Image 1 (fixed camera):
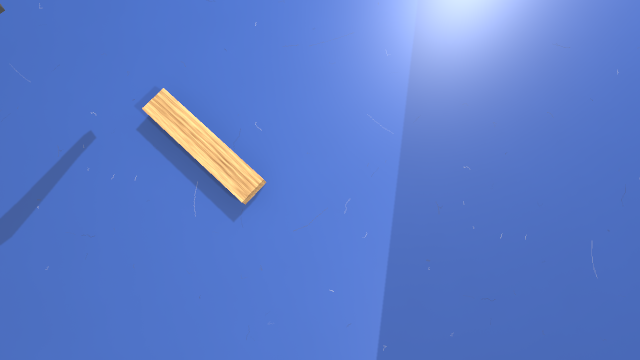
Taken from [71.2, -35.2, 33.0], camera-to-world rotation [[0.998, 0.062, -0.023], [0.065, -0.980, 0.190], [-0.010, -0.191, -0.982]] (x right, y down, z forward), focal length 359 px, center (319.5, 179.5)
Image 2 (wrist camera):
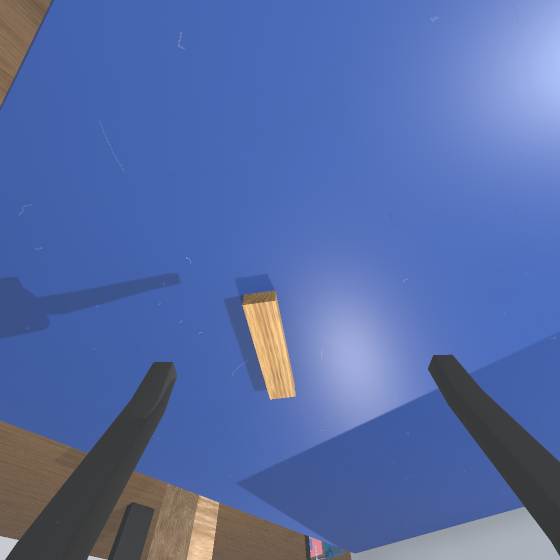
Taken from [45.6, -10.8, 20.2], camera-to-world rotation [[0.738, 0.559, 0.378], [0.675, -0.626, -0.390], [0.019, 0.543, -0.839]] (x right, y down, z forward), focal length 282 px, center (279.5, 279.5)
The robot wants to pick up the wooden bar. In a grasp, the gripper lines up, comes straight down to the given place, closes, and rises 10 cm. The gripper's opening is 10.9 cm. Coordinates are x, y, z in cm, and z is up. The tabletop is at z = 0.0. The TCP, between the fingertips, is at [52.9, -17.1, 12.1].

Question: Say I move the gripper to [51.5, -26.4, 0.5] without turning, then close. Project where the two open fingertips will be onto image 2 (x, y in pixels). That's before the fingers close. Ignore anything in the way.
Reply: [143, 308] and [267, 305]

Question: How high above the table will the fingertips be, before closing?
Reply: 0.5 cm

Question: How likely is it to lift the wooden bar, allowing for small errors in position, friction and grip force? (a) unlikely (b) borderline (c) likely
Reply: a
